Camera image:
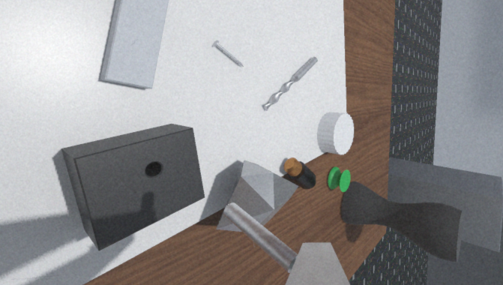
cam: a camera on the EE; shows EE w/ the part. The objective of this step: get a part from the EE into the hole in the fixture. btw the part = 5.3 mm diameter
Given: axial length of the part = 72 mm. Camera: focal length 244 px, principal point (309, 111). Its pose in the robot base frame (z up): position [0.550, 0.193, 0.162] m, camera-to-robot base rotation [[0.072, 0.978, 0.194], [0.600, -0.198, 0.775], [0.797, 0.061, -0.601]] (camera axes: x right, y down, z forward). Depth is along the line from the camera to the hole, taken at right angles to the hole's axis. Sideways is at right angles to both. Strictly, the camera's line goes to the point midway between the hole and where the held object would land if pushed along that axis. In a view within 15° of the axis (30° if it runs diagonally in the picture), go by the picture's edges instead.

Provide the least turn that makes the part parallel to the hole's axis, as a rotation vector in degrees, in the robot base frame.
[0, -14, 0]

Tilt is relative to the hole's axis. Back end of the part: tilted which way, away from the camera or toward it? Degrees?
Away from the camera, 11°

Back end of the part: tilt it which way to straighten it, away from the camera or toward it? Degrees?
Toward the camera, 11°

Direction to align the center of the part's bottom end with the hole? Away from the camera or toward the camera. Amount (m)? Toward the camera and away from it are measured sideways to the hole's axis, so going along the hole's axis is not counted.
Toward, 0.0039 m

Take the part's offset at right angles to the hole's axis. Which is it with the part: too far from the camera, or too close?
Too far from the camera, 3.9 mm.

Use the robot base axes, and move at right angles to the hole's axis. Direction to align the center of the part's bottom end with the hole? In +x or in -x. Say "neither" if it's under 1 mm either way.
-x

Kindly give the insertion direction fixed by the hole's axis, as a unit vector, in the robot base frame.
[0.00, 0.00, -1.00]

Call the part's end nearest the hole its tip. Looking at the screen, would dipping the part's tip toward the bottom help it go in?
Yes

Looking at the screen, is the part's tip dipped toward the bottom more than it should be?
No
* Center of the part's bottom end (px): (229, 208)
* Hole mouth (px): (154, 169)
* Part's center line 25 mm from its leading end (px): (277, 250)
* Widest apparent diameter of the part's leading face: 13 px
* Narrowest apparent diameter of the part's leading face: 7 px
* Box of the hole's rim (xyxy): [145, 162, 162, 176]
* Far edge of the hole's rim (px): (160, 172)
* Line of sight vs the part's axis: 53°
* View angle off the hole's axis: 25°
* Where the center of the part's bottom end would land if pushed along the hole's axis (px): (160, 174)
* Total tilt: 14°
